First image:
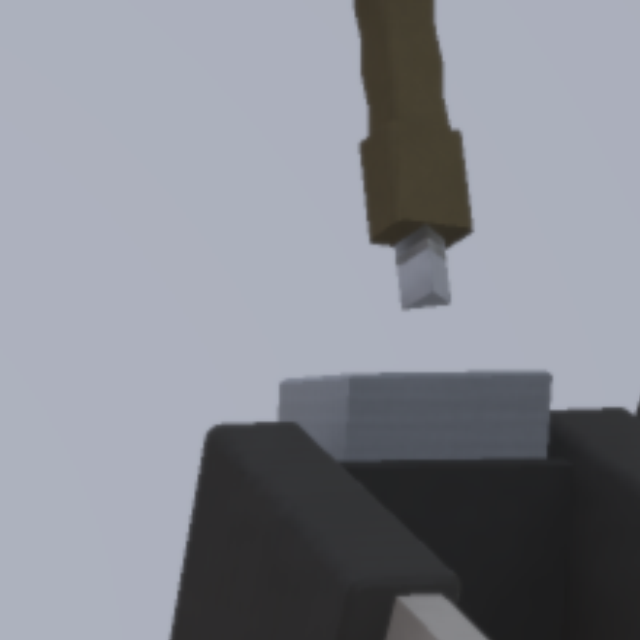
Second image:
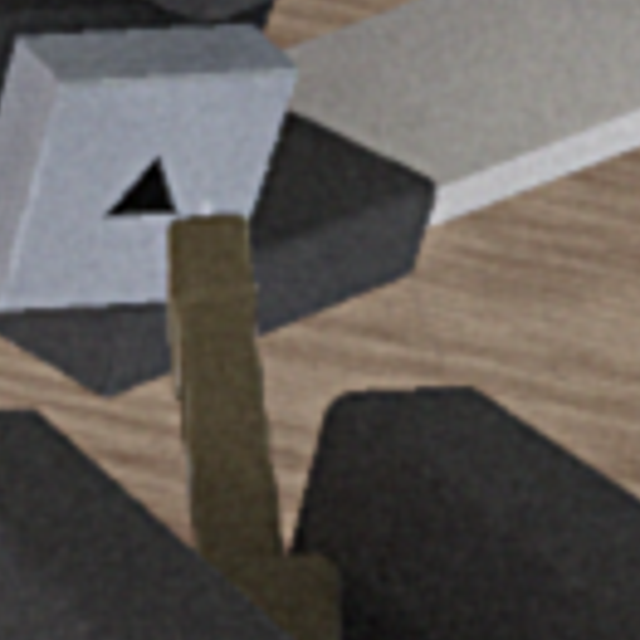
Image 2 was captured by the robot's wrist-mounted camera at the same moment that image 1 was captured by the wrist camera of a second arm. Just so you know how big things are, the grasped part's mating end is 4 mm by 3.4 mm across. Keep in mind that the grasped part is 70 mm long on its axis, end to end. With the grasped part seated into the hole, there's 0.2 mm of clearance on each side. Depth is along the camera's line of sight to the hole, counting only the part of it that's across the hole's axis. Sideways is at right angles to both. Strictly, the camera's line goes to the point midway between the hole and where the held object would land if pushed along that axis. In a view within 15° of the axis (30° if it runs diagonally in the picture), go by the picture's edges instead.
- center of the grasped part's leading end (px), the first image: (428, 301)
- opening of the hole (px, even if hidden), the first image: (408, 374)
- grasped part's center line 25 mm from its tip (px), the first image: (399, 44)
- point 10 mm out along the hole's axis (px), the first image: (415, 257)
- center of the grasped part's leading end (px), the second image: (201, 225)
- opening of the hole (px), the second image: (146, 195)
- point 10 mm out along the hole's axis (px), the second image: (213, 269)
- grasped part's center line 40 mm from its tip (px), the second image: (239, 566)
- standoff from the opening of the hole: 6 mm
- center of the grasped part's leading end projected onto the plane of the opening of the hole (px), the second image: (160, 180)
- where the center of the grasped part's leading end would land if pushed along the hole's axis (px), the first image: (424, 374)

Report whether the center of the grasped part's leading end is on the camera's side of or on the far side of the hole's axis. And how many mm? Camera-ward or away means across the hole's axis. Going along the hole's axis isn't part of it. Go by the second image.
0 mm

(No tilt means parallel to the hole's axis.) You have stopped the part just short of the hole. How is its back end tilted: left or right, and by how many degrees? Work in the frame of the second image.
Left, 14.3°

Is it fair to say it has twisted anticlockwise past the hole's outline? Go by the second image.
Yes

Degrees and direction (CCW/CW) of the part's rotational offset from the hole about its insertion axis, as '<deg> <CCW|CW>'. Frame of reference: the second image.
15.4 CCW

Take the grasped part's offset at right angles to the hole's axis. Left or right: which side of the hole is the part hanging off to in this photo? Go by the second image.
right

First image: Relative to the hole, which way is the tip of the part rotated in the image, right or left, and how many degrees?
Right, 8.3 degrees

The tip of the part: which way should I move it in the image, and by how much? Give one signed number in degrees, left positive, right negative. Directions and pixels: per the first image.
8.3°
